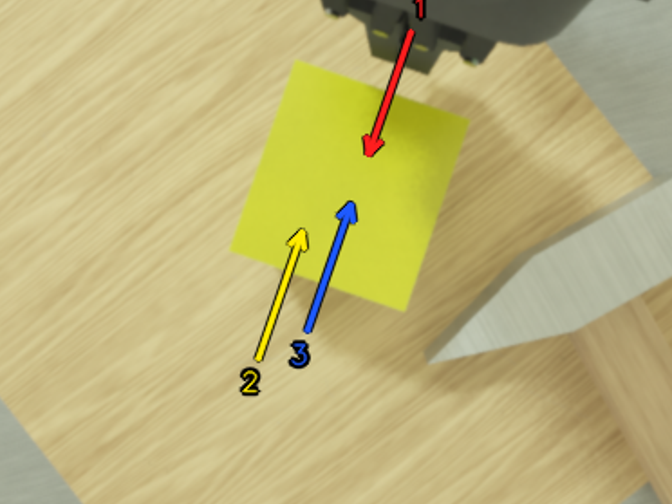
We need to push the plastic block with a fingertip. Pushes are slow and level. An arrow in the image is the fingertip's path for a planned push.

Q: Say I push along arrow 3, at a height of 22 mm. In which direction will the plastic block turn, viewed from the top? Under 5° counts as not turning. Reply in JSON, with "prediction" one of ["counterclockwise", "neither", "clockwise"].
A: {"prediction": "neither"}
